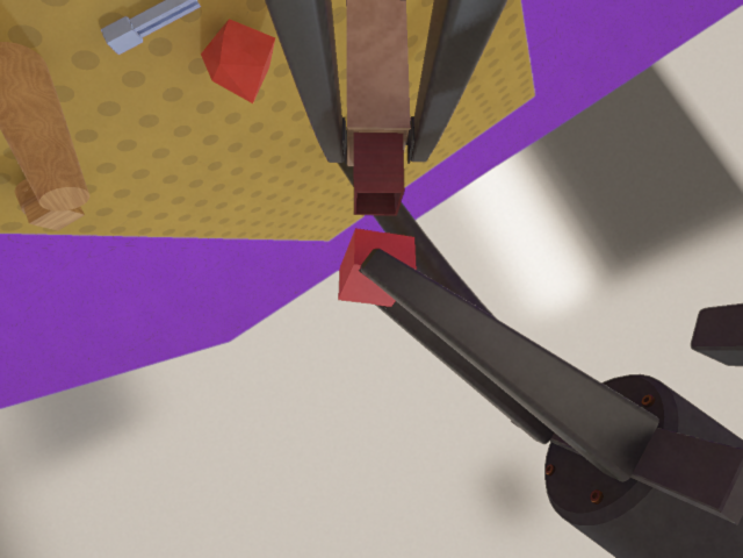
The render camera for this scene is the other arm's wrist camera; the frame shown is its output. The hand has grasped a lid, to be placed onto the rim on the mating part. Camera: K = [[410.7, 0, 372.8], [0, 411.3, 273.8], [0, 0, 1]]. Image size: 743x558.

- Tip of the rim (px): [377, 204]
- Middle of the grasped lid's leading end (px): [374, 253]
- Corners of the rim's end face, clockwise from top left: [353, 190], [404, 191], [397, 215], [353, 215]
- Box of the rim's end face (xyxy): [353, 190, 404, 215]
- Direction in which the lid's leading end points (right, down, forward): [0.00, -0.88, 0.48]
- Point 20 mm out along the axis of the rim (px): [378, 251]
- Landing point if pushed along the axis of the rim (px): [373, 215]
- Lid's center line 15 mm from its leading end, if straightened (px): [375, 286]
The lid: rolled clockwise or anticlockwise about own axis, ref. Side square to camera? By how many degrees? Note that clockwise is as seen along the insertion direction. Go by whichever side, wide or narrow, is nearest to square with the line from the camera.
Clockwise, 15.1°
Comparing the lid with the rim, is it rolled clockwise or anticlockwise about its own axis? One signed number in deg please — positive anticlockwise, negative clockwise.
-12.1
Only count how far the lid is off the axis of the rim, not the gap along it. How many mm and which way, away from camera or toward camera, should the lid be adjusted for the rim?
15 mm toward the camera.
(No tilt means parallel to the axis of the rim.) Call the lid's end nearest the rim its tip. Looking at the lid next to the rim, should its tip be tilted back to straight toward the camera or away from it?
Its tip should be tilted back toward the camera.
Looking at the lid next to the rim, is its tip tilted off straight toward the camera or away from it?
Its tip is tilted off away from the camera.
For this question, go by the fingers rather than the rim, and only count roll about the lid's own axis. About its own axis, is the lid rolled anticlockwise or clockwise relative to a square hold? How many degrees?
Clockwise, 10.5°
